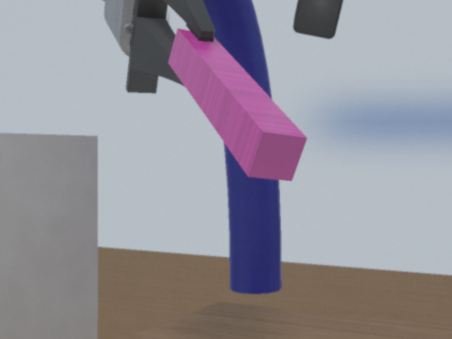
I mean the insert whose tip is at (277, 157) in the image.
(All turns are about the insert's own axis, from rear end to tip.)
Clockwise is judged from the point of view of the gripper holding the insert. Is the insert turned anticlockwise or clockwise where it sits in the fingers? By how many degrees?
Anticlockwise, 7°

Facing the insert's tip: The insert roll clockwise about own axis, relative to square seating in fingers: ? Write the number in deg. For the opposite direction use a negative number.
7

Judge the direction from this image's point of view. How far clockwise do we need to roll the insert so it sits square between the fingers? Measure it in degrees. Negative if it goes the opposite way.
-7
